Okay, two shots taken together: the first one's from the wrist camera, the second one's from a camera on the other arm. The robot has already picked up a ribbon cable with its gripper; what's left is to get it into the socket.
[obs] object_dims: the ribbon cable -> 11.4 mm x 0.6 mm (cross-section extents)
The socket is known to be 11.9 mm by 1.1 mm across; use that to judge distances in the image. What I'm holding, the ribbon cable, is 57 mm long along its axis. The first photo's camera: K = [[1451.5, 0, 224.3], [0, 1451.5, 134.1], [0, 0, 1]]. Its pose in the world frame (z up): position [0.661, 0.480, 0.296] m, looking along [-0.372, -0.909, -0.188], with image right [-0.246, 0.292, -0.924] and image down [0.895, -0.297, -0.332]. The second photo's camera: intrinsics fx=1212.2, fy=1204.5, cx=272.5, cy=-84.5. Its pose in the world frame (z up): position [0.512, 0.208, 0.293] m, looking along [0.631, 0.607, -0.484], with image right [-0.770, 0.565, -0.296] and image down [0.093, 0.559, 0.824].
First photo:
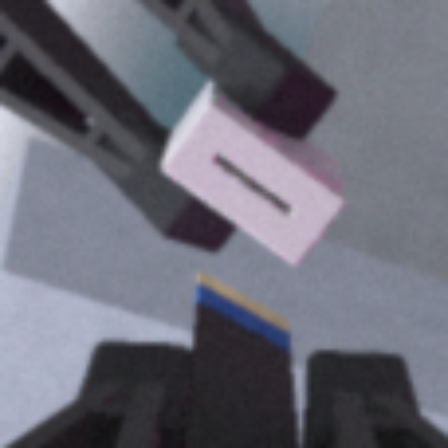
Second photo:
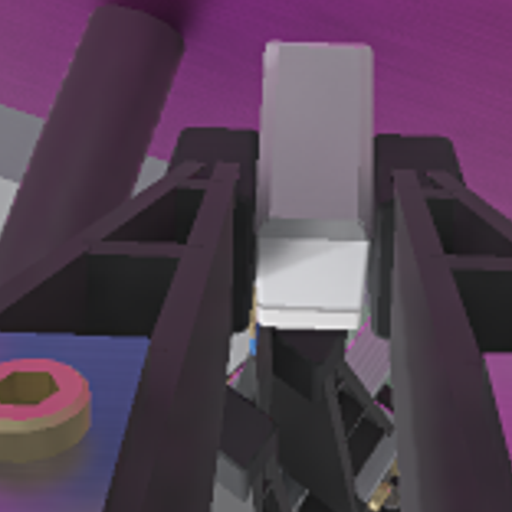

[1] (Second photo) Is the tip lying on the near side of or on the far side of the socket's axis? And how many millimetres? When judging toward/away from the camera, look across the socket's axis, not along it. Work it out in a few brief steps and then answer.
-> The second photo: tip at (257, 284), socket at (312, 234)
The first photo: tip at (243, 298), socket at (254, 184)
Let g be the gap along the axis, d the offset away from the second photo's camera, and s the offset to the right in the second photo
s ≈ -6.5 mm
In the second photo it looks 6.6 mm out along the axis: 0.42 g - 0.91 d - 0.05 s = 6.6
In the first photo it looks 12.7 mm out along the axis: 0.22 g + 0.59 d - 0.77 s = 12.7
Solving: g = 23.9 mm, d = 4.1 mm
Answer: 4.1 mm to the far side
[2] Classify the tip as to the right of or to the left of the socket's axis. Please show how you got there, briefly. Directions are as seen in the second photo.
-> Tip at (257, 284), socket at (312, 234)
Gap along the axis ≈ 23.8 mm
Pushed straight in, it lands at (254, 202)
Its miss has a component of 57.7 px left
Scale that way ≈ 8.85 px/mm
Offset = 57.7 / 8.85 = 6.5 mm
Answer: left
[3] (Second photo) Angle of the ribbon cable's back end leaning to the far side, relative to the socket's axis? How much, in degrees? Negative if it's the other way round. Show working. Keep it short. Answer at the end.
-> Tip at (257, 284)
50 mm back along its center line: (266, 402)
If it were straight, that would be at (263, 406)
The difference has a component of 4.3 px to the far side
At about 6.35 px/mm, that's 4.3 / 6.35 = 0.7 mm
Its back end leans asin(0.7 / 50) = 1° that way, so its tip points to the near side
Answer: +1
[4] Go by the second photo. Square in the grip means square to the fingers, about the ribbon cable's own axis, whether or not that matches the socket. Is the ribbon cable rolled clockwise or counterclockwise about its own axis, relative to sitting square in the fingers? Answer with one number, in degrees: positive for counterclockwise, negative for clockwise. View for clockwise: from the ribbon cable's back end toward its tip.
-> -28
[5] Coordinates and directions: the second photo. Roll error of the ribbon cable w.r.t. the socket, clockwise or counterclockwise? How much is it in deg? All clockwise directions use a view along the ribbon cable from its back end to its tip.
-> 6° counterclockwise
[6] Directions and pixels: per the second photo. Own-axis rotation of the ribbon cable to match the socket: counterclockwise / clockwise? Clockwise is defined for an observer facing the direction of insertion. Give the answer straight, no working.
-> clockwise
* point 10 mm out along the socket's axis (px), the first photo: (253, 203)
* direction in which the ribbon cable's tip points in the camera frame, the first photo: [0.01, -0.19, 0.98]
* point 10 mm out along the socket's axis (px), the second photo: (310, 270)
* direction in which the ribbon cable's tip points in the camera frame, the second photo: [-0.02, -0.62, -0.78]
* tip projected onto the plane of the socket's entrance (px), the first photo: (245, 242)
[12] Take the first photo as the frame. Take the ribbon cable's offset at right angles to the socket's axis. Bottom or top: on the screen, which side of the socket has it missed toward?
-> bottom
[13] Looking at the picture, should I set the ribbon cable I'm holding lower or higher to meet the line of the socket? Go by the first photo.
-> higher
